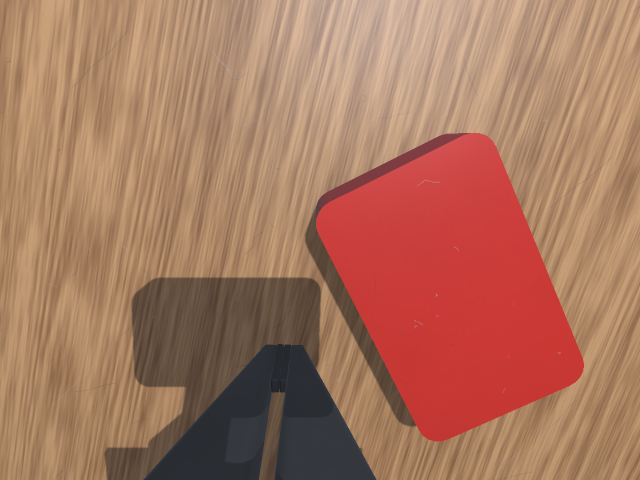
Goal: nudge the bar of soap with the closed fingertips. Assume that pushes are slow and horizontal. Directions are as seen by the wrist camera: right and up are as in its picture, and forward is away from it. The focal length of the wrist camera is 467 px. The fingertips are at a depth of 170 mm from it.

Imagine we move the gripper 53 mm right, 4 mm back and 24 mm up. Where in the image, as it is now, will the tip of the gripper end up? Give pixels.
(432, 285)

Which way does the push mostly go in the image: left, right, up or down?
right

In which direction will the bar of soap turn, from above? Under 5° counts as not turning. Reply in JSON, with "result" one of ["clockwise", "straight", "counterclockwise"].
{"result": "straight"}
